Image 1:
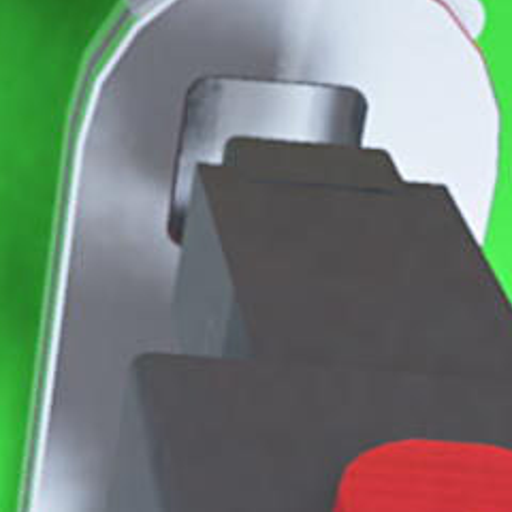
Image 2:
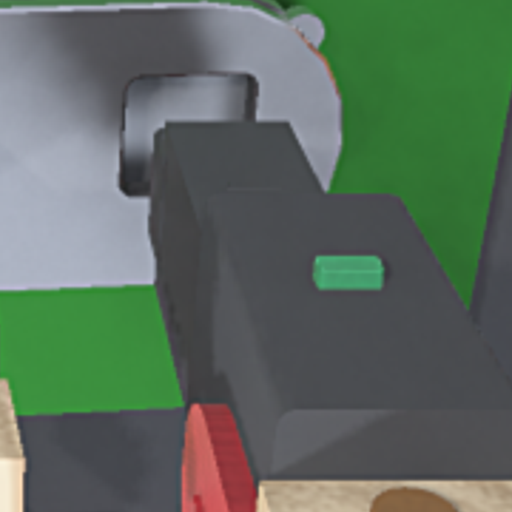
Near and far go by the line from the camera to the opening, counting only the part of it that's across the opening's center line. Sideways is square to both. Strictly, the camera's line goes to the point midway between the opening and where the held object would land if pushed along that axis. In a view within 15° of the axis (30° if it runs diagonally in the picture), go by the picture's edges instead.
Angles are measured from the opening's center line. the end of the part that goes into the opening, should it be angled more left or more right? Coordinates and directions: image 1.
left
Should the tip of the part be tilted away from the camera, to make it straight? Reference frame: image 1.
Yes
